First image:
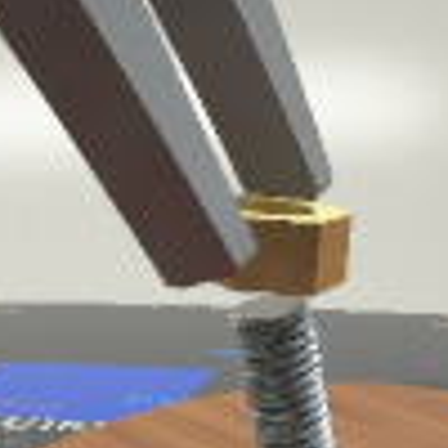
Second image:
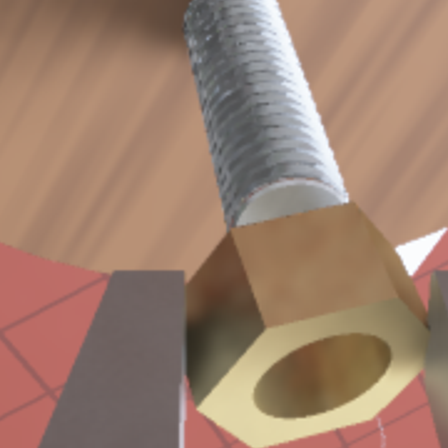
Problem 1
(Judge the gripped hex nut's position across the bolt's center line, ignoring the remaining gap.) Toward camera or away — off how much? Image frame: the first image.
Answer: 2.1 mm toward the camera.
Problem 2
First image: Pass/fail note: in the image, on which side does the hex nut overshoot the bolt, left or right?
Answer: Right
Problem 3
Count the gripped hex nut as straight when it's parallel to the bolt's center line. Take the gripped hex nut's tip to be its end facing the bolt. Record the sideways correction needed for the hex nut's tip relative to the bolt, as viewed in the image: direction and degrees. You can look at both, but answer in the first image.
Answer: Right, 14.8°
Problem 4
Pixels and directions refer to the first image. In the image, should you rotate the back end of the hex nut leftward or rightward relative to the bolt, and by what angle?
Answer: Leftward, 14.8°
